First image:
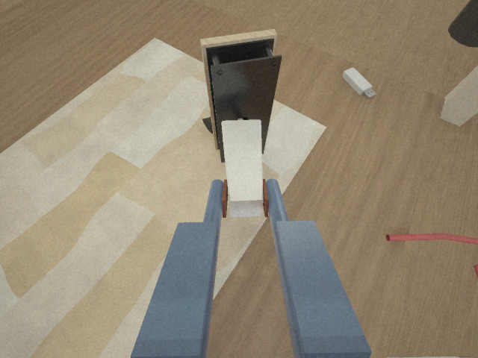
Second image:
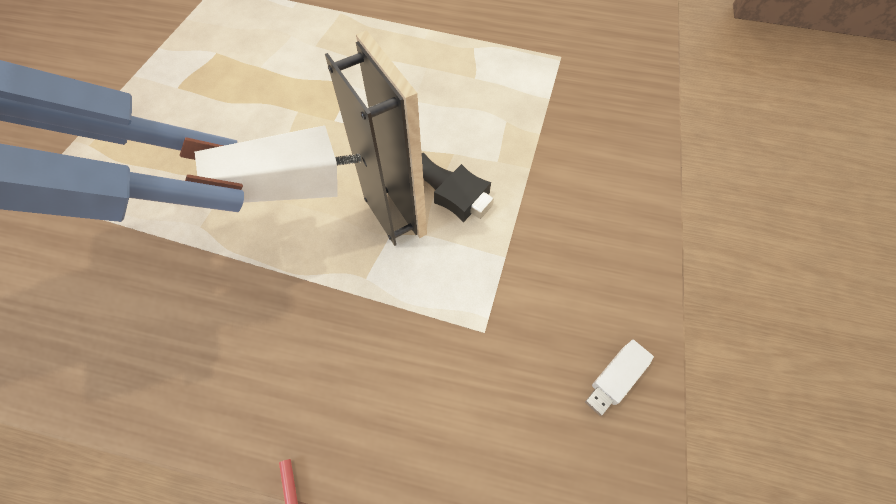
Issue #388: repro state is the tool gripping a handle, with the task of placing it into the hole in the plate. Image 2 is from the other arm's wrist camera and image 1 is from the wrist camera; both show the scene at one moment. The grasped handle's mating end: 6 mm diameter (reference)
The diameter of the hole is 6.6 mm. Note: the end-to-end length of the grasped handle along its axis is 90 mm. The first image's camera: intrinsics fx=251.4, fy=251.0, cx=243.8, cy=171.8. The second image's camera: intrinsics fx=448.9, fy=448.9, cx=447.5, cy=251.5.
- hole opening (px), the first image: (244, 119)
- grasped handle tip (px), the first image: (240, 120)
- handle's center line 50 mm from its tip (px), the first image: (243, 163)
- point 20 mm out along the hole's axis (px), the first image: (250, 137)
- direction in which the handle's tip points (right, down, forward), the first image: [-0.05, -0.79, 0.61]
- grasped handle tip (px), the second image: (360, 158)
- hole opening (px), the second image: (364, 162)
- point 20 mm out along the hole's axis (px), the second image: (335, 175)
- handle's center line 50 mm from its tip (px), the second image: (276, 168)
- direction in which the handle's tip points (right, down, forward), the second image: [0.92, -0.20, 0.33]
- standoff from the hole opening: 1 mm
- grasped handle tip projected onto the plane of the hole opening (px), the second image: (361, 157)
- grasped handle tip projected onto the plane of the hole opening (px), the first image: (240, 120)
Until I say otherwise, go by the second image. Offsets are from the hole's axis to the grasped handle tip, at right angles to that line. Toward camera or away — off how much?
2 mm away from the camera.
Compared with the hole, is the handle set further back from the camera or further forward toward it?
Further back
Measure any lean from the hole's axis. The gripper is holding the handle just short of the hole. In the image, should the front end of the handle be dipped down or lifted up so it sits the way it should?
up
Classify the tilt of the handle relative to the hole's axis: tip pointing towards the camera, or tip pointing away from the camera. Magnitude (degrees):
away, 1°
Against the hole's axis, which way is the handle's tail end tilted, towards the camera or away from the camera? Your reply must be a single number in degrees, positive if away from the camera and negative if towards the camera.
-1
